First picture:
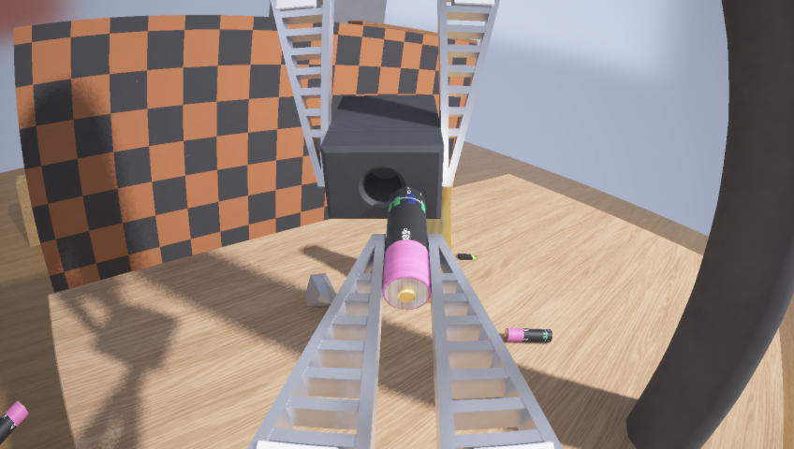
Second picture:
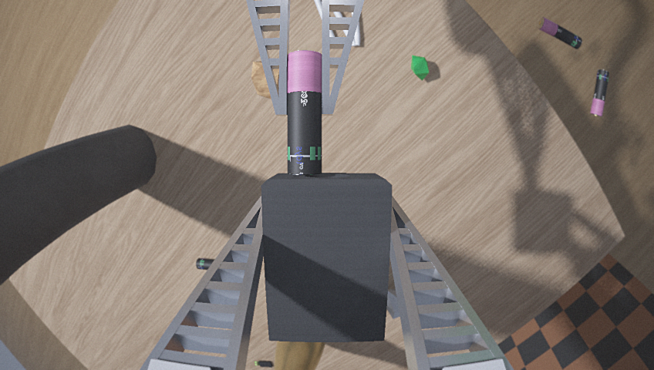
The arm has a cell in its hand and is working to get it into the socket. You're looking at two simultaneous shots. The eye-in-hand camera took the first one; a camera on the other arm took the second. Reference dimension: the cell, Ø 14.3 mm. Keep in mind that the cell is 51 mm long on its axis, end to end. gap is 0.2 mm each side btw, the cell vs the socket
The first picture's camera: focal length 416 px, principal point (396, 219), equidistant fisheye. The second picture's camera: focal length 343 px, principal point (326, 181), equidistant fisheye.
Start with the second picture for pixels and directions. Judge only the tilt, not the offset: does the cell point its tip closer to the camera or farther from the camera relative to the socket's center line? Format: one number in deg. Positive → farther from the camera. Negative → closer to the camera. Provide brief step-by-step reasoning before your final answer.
Tip at (304, 173)
50 mm back along its center line: (304, 54)
If it were straight, that would be at (304, 54)
The difference has a component of 0.0 px farther from the camera
At about 0.62 px/mm, that's 0.0 / 0.62 = 0.0 mm
Its tail end leans asin(0.0 / 50) = 0° that way
So: 0
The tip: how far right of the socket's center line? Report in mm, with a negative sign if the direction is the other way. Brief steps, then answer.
Tip at (304, 173), socket at (327, 175)
Gap along the axis ≈ 0.2 mm
Pushed straight in, it lands at (304, 174)
Its miss has a component of 22.6 px left
Scale that way ≈ 2.49 px/mm
Offset = 22.6 / 2.49 = 9.1 mm
So: -9.1
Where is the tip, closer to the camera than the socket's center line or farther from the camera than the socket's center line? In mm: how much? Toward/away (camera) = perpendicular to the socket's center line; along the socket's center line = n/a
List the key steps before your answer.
The second picture: tip at (304, 173), socket at (327, 175)
The first picture: tip at (406, 203), socket at (382, 187)
Let g be the gap along the axis, d the offset away from the second picture's camera, and s the offset to the right in the second picture
s ≈ -9.1 mm
In the second picture it looks 0.7 mm out along the axis: 1.0 g + 0.09 d = 0.7
In the first picture it looks 4.9 mm out along the axis: 0.5 g + 0.86 d + 0.13 s = 4.9
Solving: g = 0.1 mm, d = 7.0 mm
So: 7.0 mm farther
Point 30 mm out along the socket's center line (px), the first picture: (377, 234)
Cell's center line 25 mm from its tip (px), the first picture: (406, 242)
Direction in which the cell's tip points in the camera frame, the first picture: [0.02, -0.56, 0.83]
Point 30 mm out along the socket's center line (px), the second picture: (327, 99)
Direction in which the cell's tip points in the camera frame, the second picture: [0.00, 0.99, 0.10]
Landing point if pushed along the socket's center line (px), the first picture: (406, 202)
